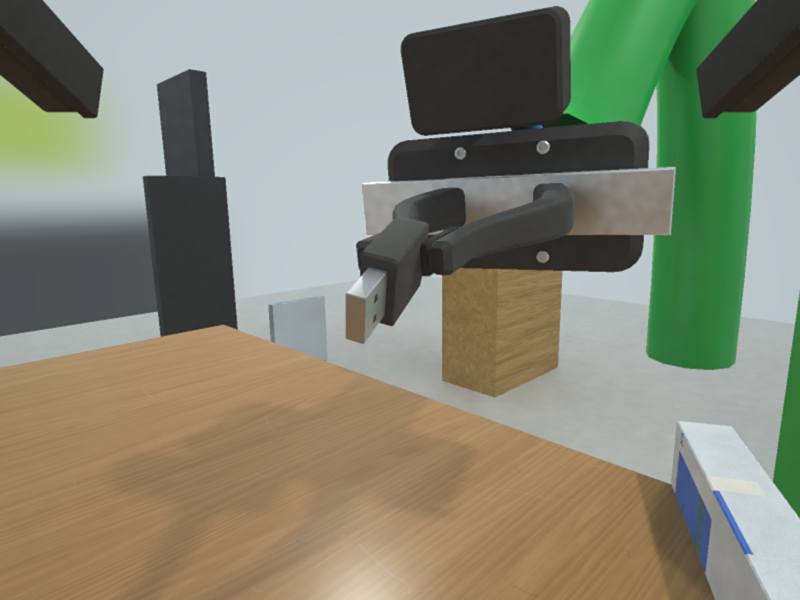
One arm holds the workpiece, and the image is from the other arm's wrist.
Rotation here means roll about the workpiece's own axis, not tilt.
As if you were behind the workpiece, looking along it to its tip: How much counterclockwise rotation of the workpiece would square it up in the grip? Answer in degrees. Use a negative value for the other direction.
-15
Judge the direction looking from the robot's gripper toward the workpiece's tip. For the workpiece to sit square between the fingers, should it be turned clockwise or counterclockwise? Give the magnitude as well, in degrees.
15° clockwise
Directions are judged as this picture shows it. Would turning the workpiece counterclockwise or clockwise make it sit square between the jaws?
counterclockwise
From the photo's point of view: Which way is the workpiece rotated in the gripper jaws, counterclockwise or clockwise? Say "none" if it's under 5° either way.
clockwise
